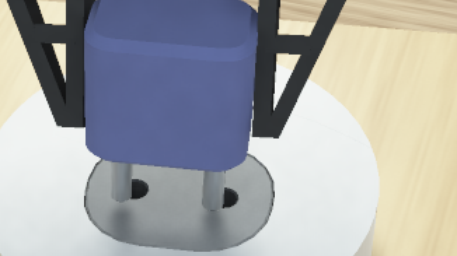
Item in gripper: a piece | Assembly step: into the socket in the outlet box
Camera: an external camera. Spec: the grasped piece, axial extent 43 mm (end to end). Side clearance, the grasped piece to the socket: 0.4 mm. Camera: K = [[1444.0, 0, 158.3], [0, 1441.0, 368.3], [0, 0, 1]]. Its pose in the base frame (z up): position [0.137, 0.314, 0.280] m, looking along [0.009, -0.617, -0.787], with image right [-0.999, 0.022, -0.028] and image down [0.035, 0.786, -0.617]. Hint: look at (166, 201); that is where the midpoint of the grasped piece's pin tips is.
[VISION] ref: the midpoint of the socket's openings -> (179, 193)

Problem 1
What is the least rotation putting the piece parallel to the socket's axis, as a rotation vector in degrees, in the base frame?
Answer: [-7, 3, 0]
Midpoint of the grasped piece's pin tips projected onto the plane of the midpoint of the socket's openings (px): (166, 207)

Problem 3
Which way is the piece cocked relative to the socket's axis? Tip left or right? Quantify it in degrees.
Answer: 3° left

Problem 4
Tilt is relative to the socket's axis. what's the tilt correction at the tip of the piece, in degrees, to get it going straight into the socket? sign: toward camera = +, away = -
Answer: -7°

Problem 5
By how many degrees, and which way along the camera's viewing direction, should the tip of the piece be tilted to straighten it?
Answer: 7° away from the camera
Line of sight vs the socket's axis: 45°

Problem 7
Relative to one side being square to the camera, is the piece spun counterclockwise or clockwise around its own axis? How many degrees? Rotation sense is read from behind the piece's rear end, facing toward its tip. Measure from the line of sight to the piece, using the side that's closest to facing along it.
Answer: 6° clockwise

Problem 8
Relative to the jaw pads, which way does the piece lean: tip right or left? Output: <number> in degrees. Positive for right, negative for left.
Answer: -3

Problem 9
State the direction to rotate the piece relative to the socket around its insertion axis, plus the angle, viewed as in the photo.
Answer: clockwise, 2°

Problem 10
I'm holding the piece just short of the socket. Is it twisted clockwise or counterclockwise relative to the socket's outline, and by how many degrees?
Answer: Counterclockwise, 2 degrees.

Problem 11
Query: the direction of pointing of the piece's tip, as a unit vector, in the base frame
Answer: [0.05, 0.13, -0.99]

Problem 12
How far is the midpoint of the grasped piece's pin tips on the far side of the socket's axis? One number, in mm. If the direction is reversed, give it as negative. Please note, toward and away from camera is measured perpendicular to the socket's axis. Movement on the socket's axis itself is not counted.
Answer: -4

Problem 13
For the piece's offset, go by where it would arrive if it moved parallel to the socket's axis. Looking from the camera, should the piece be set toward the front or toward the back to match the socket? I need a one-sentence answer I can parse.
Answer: It should be set toward the back.

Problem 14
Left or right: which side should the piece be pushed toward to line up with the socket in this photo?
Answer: right

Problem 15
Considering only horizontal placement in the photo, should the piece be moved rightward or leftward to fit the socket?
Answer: It should be moved rightward.
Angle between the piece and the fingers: 30°

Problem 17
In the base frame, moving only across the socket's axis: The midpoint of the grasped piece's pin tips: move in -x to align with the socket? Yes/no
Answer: Yes
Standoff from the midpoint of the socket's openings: 2 mm
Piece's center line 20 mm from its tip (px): (169, 121)
